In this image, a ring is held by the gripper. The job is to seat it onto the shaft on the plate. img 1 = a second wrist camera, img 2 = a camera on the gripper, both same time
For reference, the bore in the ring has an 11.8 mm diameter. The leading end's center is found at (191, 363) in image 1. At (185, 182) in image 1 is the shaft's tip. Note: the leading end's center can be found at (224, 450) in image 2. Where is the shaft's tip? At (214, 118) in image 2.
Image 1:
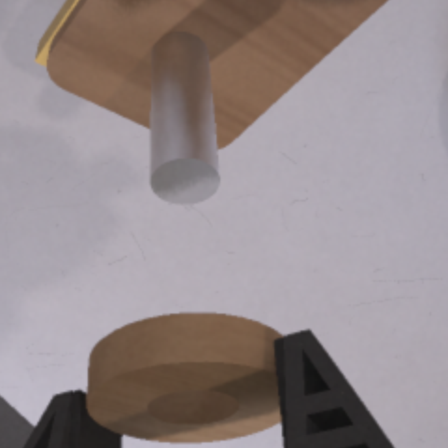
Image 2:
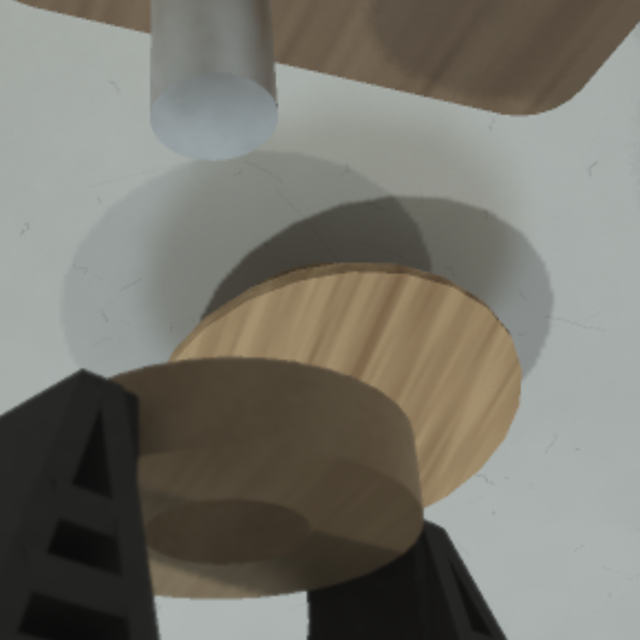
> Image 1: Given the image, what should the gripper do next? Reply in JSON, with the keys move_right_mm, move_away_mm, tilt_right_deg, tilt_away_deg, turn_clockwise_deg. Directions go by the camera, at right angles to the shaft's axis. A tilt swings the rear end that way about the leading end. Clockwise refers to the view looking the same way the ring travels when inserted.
{"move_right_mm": 0.0, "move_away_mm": 0.0, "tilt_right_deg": 0, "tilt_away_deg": 0, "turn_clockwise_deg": 0}
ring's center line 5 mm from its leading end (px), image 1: (192, 398)
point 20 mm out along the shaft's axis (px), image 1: (189, 288)
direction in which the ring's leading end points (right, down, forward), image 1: [-0.01, -0.85, 0.53]
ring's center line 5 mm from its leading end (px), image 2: (226, 514)
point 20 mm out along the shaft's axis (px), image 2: (219, 313)
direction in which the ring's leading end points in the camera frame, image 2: [-0.01, -0.85, 0.53]
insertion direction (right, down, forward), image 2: [-0.01, -0.85, 0.53]
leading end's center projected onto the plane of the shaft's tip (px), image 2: (214, 118)
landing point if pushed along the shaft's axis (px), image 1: (184, 182)
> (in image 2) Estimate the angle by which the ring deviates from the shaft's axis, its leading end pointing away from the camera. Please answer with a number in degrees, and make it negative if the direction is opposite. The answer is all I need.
0
